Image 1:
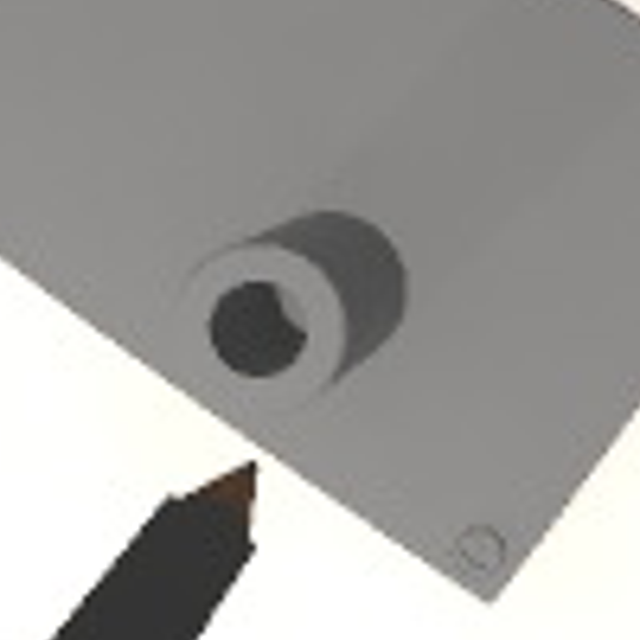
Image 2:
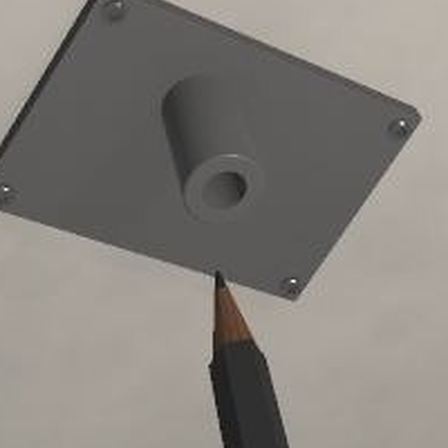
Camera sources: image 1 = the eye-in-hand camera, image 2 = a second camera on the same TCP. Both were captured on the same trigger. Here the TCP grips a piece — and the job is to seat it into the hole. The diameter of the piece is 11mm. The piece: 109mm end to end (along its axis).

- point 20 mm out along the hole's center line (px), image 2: (242, 246)
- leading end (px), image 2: (217, 273)

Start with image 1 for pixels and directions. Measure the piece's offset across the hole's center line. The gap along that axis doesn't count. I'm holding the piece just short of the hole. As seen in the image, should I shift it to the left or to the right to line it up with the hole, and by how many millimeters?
To the left, 8.4 mm

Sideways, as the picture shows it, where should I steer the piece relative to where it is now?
Further left
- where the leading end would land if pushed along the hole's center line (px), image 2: (188, 167)

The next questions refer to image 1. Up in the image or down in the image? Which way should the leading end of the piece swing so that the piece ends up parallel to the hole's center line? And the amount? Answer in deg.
6° down

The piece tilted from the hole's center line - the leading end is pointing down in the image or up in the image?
up

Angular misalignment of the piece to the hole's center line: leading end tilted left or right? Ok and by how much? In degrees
3° left

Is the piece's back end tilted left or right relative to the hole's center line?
right
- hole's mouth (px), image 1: (258, 329)
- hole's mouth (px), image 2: (224, 190)
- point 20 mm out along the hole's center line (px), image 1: (212, 354)

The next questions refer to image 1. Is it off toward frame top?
No

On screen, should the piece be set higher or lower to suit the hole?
higher
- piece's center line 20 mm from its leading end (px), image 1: (210, 525)
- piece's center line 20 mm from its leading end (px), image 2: (232, 339)
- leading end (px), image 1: (252, 465)
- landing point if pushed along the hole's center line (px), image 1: (330, 406)

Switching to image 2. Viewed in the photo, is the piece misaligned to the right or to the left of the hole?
Left

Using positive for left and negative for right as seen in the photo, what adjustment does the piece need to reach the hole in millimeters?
-6.8 mm
